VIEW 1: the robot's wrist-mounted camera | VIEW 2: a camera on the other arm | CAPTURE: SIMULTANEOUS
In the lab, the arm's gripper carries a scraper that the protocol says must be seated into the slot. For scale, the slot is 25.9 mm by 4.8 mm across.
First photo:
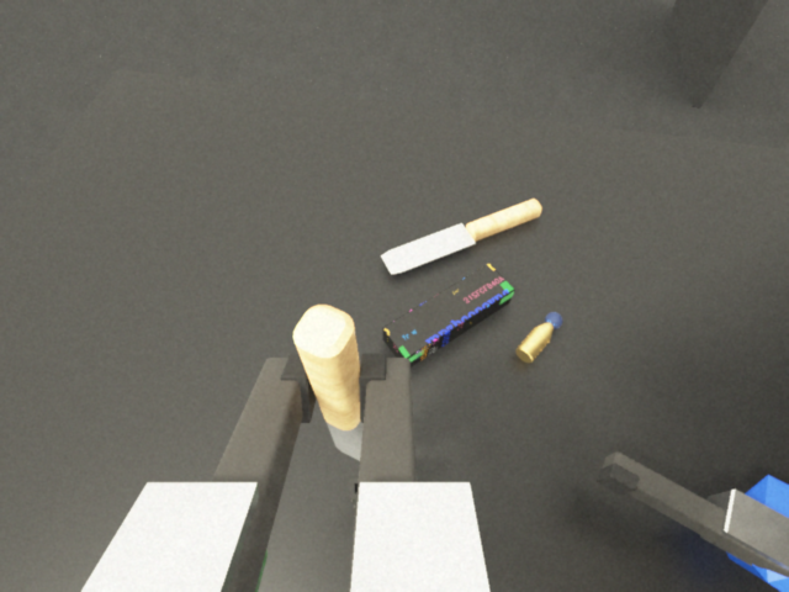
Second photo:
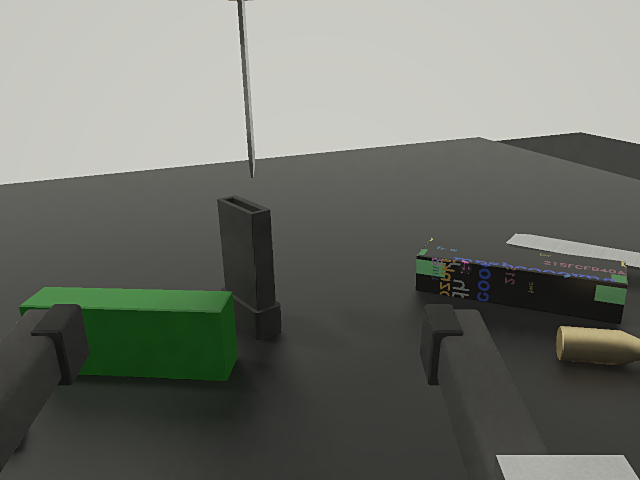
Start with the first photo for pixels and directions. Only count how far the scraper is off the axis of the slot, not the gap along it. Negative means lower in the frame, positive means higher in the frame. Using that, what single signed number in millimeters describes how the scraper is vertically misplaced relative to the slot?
+10.7 mm
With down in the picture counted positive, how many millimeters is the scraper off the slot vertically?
-10.7 mm
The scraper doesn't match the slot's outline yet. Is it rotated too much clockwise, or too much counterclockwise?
It's rotated too much clockwise.
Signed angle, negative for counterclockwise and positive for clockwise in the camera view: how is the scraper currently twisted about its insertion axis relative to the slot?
33.4°
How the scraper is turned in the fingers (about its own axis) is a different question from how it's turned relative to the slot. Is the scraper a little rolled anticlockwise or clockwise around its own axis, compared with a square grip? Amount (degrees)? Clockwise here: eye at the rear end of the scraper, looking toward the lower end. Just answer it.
Clockwise, 26.3°
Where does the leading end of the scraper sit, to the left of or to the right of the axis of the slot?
Left
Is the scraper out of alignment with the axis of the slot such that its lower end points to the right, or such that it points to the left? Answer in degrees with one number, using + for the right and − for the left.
0.0
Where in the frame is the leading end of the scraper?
(357, 458)
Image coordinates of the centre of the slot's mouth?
(380, 485)
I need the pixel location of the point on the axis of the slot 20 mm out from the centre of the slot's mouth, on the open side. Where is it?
(379, 477)
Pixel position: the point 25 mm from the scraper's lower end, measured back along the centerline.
(354, 446)
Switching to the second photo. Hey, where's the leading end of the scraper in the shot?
(252, 173)
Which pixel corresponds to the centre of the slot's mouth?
(242, 204)
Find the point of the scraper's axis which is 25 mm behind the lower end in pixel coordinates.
(249, 119)
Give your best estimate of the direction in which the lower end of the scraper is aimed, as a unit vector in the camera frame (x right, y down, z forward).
[0.03, 0.94, 0.34]
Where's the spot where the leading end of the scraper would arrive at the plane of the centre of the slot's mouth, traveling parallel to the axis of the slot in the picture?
(254, 194)
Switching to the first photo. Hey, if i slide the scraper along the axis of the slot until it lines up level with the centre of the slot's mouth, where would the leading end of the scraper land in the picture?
(359, 463)
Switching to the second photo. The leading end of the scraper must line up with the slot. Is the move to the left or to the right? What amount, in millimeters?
Left, 5.7 mm
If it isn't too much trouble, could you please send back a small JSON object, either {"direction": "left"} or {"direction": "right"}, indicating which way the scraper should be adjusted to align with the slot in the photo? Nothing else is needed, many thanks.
{"direction": "left"}
